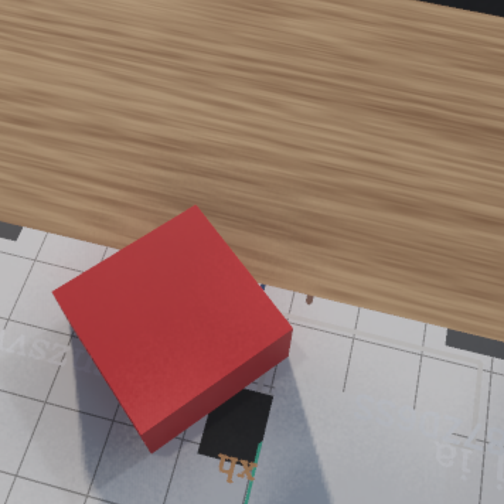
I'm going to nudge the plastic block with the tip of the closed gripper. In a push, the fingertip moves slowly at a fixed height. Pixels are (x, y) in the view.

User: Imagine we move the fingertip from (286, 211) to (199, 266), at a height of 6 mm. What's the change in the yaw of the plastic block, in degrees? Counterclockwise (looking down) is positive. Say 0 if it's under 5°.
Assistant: 17

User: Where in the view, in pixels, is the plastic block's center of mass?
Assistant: (174, 325)

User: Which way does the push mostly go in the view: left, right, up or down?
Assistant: left
